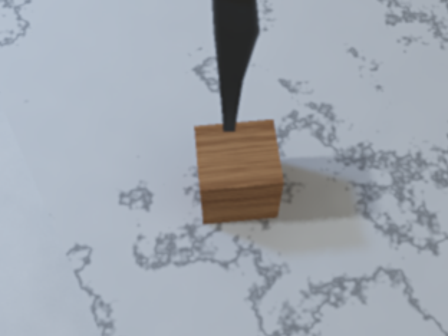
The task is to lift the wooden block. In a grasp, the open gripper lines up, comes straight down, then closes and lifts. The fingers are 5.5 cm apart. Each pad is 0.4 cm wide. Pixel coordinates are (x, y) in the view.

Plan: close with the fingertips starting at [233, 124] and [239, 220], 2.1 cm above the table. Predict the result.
It's held firmly, and lifts cleanly.
